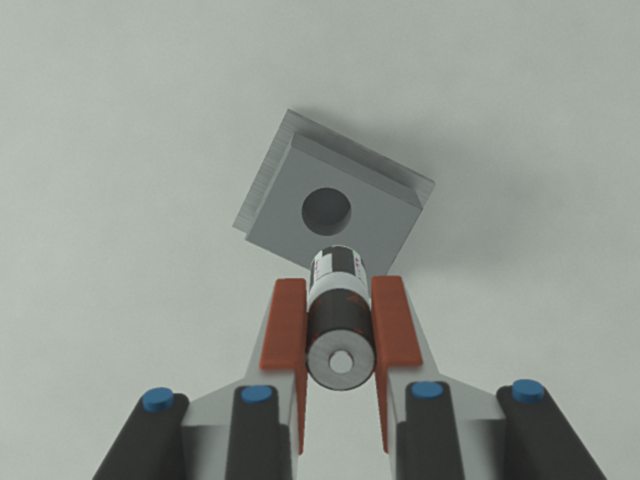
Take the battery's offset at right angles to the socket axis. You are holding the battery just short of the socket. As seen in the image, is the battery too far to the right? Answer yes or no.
Yes
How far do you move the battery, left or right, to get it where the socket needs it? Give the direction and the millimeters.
3.2 mm left
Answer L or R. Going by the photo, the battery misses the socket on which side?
R
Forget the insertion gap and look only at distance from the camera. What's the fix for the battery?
Move it toward the camera.
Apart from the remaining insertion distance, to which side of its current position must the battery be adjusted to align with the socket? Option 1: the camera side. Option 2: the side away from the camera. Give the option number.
1
